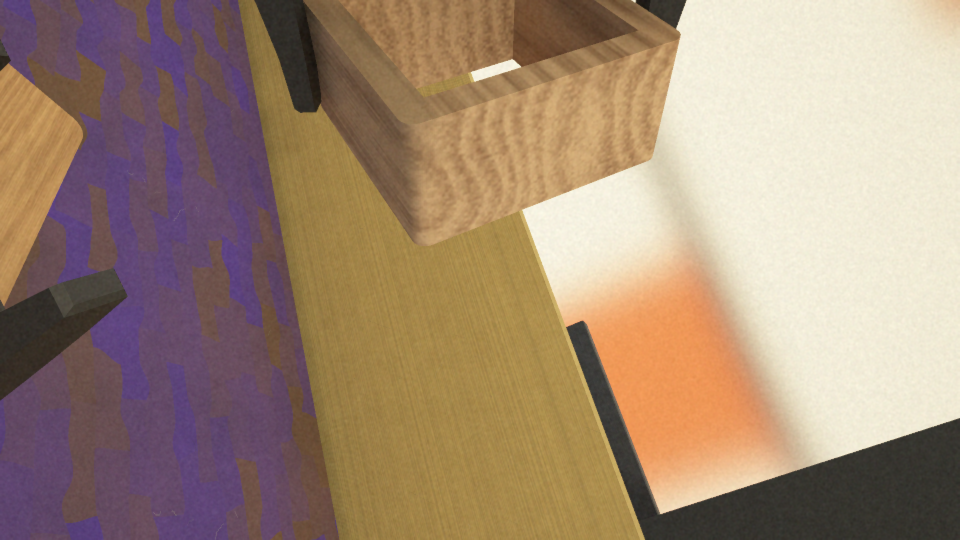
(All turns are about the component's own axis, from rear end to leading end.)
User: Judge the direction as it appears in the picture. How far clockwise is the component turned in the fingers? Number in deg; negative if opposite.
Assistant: -28
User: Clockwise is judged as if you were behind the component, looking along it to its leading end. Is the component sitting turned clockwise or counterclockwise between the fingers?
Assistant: counterclockwise
